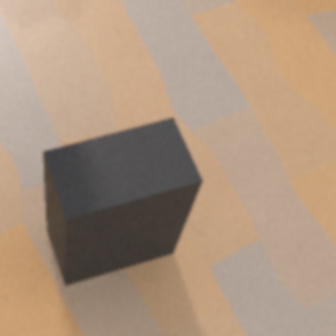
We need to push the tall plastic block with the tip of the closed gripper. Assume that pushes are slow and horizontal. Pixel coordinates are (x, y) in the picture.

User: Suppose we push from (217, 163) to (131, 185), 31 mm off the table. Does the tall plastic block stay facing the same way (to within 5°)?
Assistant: No.
